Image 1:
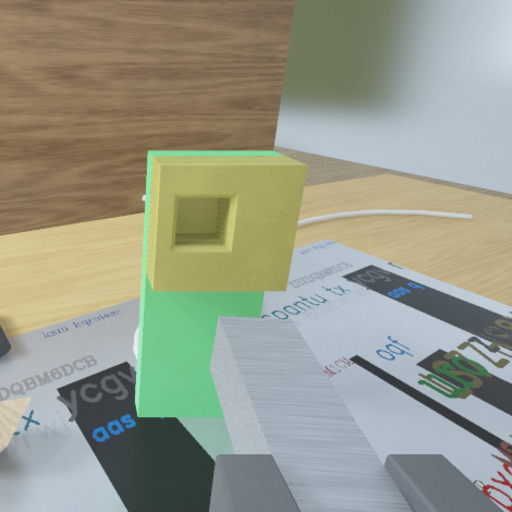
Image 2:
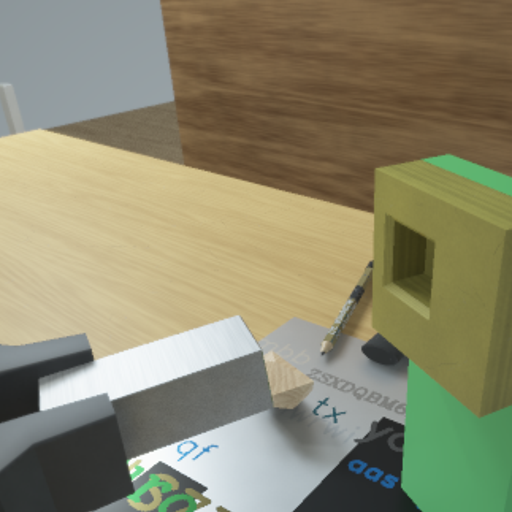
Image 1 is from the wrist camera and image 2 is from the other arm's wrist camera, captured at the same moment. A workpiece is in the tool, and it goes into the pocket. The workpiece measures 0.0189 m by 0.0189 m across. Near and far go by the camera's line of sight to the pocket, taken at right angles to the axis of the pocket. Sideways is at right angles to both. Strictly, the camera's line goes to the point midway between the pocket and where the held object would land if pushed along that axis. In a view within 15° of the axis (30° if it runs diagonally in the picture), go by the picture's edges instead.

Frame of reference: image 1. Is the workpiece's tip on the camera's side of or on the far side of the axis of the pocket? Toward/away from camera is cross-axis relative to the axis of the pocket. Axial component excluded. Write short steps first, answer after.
Image 1: tip at (248, 343), pocket at (203, 223)
Image 2: tip at (257, 360), pocket at (406, 265)
Let g be the gap along the axis, d the offset away from image 1's camera, and s the offset to the right in image 1
s ≈ -10.5 mm
In image 1 it looks 32.7 mm out along the axis: 0.48 g + 0.88 d + 0.06 s = 32.7
In image 2 it looks 44.0 mm out along the axis: 0.85 g - 0.06 d - 0.52 s = 44.0
Solving: g = 46.2 mm, d = 12.7 mm
Final answer: Far side

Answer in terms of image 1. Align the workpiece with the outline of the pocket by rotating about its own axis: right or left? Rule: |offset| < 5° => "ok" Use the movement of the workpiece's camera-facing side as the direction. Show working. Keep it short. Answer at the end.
Across its tip, its midline runs from (215, 341) to (282, 345)
Matched to the pocket, that would run from (215, 341) to (282, 345)
So it's rolled about 0°
Final answer: ok

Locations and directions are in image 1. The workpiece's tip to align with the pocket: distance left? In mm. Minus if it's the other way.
-10.5

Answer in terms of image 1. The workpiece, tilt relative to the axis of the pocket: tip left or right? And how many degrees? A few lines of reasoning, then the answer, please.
Tip at (248, 343)
30 mm back along its center line: (297, 454)
If it were straight, that would be at (312, 444)
The difference has a component of 17.8 px left
At about 4.98 px/mm, that's 17.8 / 4.98 = 3.6 mm
Its tail end leans asin(3.6 / 30) = 7° that way, so its tip points right
Final answer: Right, 7°
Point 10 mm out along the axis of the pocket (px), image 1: (212, 234)
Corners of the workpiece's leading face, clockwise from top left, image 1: (219, 316), (288, 319), (276, 369), (211, 366)
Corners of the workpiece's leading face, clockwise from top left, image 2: (241, 316), (262, 349), (273, 404), (253, 369)
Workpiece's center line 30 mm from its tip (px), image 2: (146, 398)
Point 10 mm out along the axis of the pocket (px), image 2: (376, 273)
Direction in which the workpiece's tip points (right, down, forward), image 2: [0.91, -0.31, 0.26]
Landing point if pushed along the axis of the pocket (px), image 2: (402, 316)
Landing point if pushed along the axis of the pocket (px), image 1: (198, 263)
